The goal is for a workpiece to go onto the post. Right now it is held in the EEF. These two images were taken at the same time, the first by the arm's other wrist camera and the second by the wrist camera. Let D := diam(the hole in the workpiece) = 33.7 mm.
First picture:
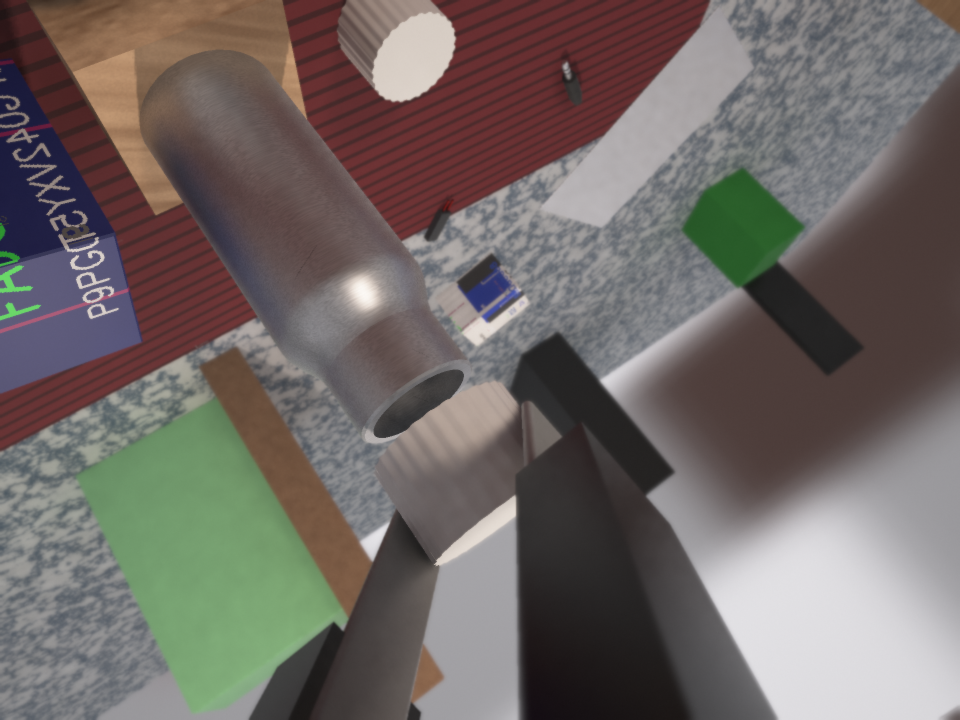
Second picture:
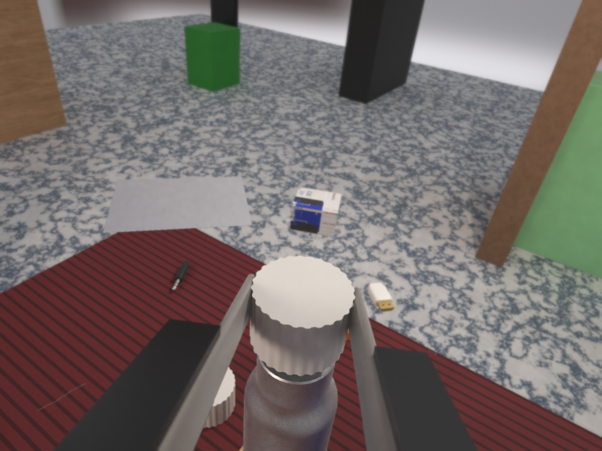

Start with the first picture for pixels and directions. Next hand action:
It's lined up and straight, so slide it straight on.
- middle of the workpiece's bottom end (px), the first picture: [440, 430]
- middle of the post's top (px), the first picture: [419, 404]
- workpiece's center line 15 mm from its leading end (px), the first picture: [476, 481]
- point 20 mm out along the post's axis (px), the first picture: [466, 470]
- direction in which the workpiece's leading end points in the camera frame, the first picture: [-0.58, -0.76, 0.30]
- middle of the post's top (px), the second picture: [297, 348]
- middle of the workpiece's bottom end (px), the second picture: [297, 334]
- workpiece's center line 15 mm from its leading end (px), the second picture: [301, 307]
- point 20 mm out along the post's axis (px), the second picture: [301, 314]
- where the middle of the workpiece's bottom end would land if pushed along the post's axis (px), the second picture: [295, 349]
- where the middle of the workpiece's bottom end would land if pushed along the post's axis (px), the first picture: [420, 403]
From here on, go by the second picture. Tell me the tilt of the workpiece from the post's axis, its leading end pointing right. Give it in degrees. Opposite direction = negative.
0
